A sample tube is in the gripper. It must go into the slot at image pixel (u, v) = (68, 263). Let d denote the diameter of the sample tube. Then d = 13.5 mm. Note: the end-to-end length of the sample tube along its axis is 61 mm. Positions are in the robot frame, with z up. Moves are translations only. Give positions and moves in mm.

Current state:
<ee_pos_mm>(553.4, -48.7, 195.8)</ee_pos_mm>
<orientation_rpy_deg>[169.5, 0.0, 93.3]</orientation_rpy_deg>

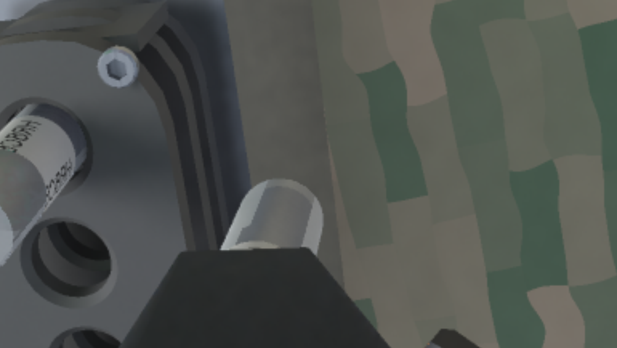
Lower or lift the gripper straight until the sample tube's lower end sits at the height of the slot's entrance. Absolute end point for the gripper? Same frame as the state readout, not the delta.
(553.4, -48.7, 190.5)
